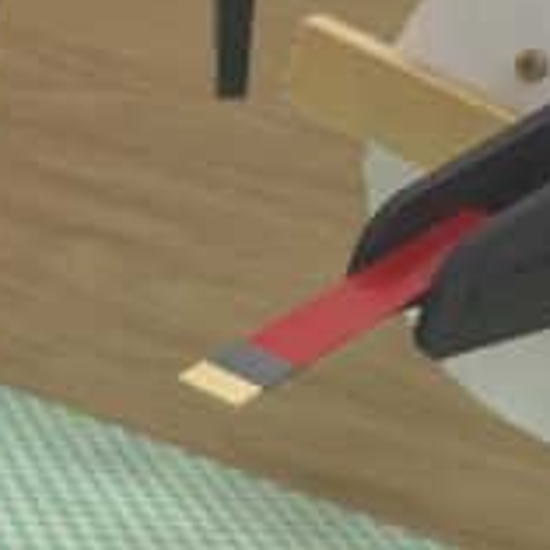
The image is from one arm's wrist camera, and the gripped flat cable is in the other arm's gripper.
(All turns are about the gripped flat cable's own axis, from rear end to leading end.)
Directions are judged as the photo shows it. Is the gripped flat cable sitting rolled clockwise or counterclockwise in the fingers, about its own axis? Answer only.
Counterclockwise
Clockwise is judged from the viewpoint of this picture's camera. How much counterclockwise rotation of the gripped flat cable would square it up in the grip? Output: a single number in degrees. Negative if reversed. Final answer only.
-12
